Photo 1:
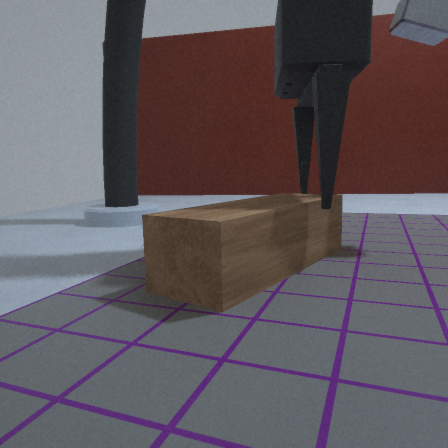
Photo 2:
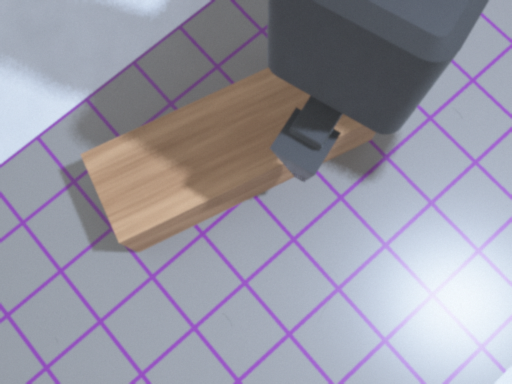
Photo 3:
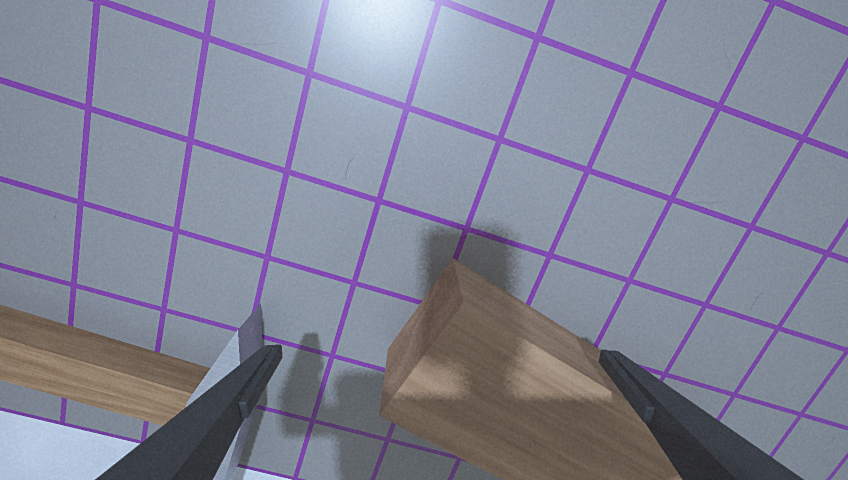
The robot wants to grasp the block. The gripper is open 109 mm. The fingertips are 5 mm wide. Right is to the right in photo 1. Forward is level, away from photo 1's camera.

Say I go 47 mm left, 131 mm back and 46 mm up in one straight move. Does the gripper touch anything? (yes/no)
no
